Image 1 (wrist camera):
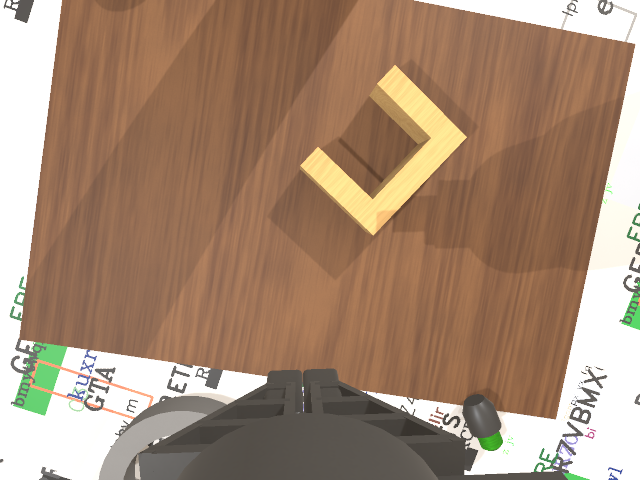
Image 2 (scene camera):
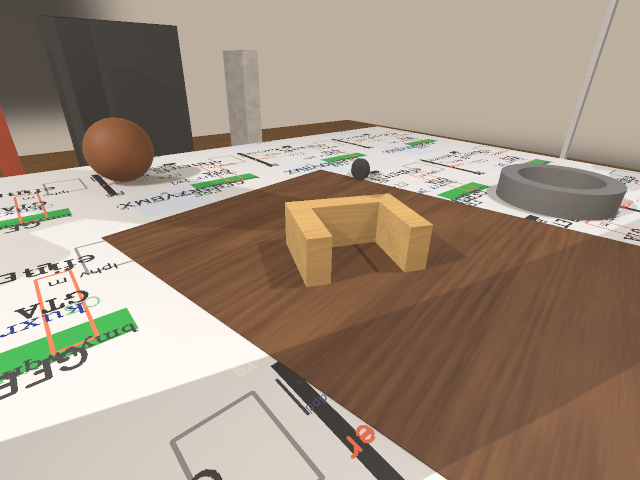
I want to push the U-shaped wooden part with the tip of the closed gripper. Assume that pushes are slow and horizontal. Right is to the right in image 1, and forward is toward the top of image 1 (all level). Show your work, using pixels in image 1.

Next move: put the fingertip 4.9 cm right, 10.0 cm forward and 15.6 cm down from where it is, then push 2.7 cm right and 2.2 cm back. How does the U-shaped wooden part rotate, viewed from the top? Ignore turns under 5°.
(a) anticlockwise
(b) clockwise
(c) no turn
Center of mass: [387, 161]
Path: [378, 138] to [420, 173]
Looking along the push, its line passes 0.7 cm left of the center of mass.
Pushing on the left turns it clockwise.
Answer: b
